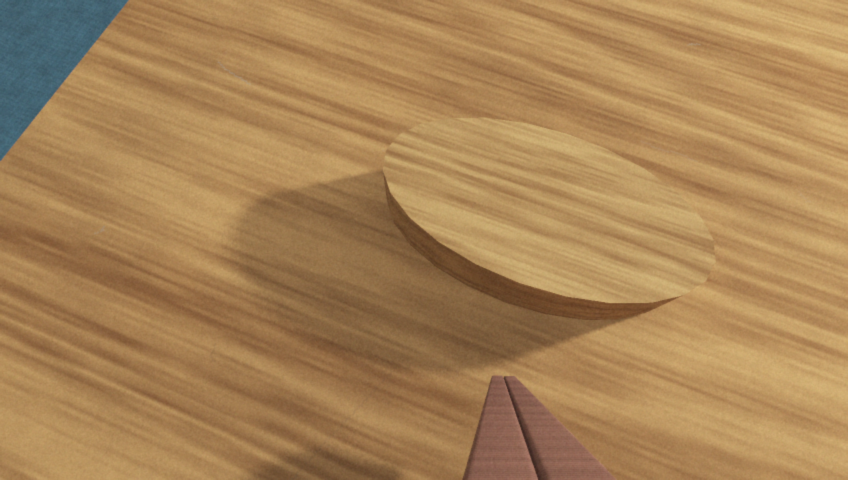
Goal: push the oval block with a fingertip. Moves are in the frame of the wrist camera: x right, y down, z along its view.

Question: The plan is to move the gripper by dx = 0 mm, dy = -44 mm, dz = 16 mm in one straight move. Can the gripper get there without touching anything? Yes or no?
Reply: No

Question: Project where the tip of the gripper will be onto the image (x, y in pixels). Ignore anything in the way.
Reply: [490, 209]
